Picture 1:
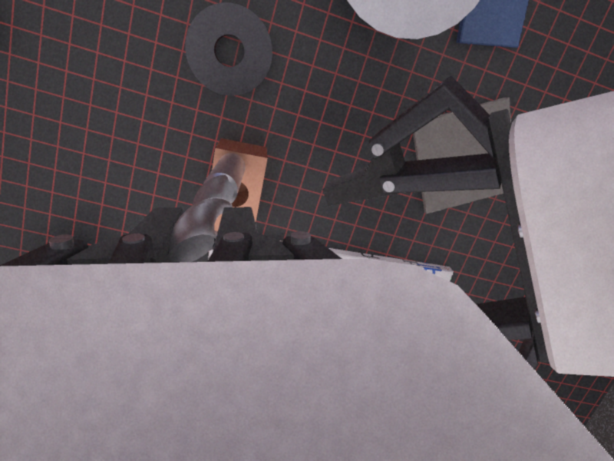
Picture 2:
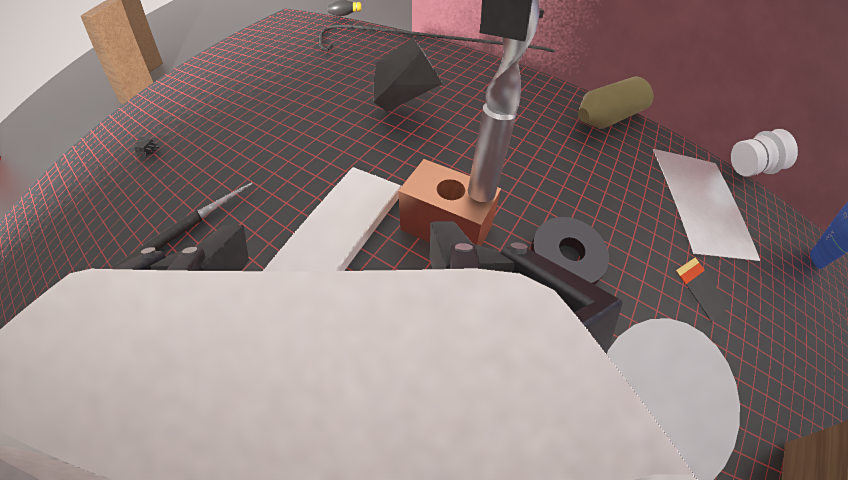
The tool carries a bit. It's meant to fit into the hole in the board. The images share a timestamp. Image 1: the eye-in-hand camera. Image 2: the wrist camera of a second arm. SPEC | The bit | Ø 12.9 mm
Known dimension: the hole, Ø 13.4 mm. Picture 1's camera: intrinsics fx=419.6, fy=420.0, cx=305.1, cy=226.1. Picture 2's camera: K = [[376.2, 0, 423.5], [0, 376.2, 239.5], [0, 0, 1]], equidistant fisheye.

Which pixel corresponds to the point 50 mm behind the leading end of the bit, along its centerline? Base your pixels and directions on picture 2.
(502, 99)
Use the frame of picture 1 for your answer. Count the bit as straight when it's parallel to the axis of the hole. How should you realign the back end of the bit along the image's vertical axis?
Tilt it down
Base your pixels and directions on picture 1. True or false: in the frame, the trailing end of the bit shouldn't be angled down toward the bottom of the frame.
False
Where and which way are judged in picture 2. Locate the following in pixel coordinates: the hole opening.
(450, 189)
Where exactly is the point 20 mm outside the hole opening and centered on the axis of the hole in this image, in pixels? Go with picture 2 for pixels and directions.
(454, 156)
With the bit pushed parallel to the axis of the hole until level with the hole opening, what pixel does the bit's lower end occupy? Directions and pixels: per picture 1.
(232, 165)
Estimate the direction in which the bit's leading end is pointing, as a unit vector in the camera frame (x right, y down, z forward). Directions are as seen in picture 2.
[-0.05, 0.60, 0.80]
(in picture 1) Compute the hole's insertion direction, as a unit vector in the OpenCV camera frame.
[-0.10, -0.35, 0.93]
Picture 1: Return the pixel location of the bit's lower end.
(231, 166)
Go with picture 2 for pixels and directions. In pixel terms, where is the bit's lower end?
(481, 193)
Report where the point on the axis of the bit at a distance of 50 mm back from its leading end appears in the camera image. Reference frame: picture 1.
(218, 193)
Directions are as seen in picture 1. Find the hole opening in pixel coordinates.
(234, 193)
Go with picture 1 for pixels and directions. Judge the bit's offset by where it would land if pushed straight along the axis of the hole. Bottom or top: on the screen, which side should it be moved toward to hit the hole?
bottom
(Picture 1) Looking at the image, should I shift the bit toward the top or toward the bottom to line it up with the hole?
Shift it toward the bottom of the image.
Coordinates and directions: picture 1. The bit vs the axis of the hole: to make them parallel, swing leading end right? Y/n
No
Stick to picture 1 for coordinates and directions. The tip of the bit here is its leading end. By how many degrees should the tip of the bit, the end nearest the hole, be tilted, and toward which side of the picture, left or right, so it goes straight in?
2° to the left
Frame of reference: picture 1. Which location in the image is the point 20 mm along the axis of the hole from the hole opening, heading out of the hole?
(232, 206)
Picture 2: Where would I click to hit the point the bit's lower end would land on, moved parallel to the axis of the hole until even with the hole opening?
(480, 195)
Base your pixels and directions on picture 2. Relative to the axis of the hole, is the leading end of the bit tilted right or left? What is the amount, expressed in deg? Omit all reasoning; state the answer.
Left, 2°
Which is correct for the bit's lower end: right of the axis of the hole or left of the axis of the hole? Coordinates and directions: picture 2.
Right
